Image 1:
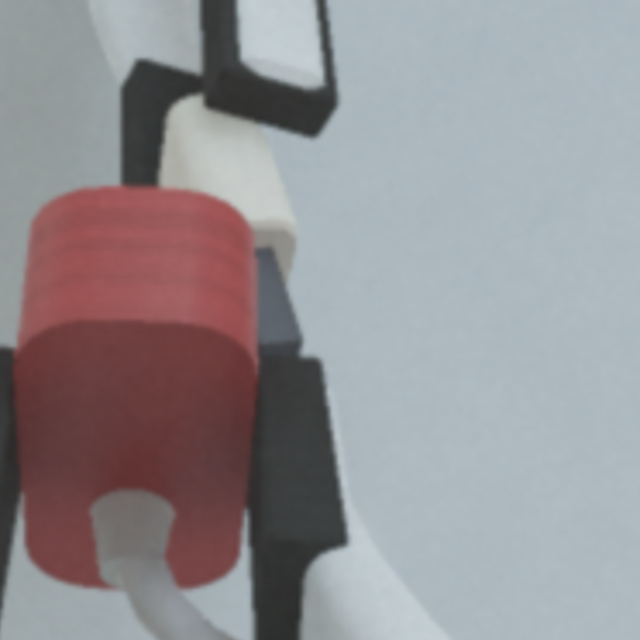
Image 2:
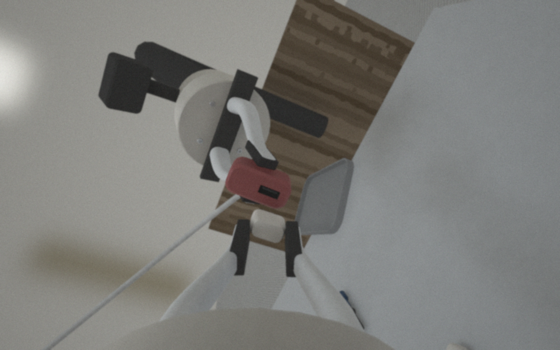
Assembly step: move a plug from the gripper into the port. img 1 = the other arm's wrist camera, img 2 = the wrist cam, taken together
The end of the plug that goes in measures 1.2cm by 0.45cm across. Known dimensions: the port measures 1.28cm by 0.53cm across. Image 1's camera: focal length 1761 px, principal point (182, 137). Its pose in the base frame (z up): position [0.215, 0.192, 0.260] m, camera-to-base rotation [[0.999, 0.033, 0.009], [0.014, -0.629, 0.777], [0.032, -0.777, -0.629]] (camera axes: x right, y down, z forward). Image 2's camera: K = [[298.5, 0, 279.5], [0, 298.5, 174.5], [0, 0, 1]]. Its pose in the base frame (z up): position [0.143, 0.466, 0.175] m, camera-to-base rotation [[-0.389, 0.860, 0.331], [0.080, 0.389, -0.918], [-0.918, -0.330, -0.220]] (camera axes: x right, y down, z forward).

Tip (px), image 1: (273, 380)
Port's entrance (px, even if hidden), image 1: (138, 368)
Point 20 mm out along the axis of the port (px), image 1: (145, 213)
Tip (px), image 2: (267, 215)
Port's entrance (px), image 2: (269, 192)
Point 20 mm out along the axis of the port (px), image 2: (267, 207)
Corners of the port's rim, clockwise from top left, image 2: (260, 184), (280, 192), (277, 199), (257, 192)
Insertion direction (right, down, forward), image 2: [0.01, -0.36, 0.93]
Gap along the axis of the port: 2.7 mm
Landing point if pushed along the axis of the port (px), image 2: (268, 213)
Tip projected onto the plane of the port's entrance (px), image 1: (274, 403)
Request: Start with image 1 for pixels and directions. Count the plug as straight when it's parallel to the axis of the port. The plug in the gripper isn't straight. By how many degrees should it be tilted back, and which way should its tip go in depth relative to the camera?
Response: 3°, tip toward the camera
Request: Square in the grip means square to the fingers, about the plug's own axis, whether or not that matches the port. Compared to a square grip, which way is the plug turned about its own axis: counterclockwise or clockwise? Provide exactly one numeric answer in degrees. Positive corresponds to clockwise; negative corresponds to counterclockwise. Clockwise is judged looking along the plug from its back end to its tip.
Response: +17
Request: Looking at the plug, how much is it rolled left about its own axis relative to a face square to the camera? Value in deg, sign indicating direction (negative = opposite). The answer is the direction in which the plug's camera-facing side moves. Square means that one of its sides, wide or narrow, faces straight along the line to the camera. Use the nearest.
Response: -18
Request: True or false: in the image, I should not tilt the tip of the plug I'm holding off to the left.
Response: False
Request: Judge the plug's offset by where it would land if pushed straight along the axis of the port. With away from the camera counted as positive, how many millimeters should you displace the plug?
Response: -5.1 mm
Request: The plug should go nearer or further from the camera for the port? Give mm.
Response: Nearer, 5.1 mm.
